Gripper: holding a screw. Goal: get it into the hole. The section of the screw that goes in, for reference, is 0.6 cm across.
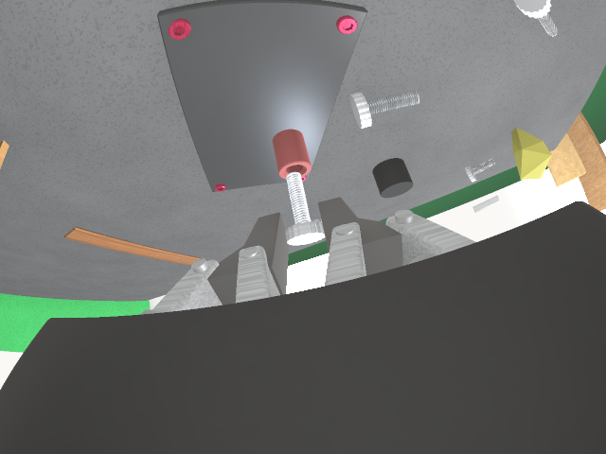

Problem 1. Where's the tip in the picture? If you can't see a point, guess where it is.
(293, 175)

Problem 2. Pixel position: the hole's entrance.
(295, 171)

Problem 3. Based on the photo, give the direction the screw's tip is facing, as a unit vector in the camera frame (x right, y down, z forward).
[-0.19, -0.93, 0.31]

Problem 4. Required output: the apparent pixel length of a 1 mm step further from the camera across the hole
1.3

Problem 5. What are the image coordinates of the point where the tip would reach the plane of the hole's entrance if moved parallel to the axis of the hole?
(292, 171)

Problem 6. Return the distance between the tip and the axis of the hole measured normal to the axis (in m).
0.0011 m
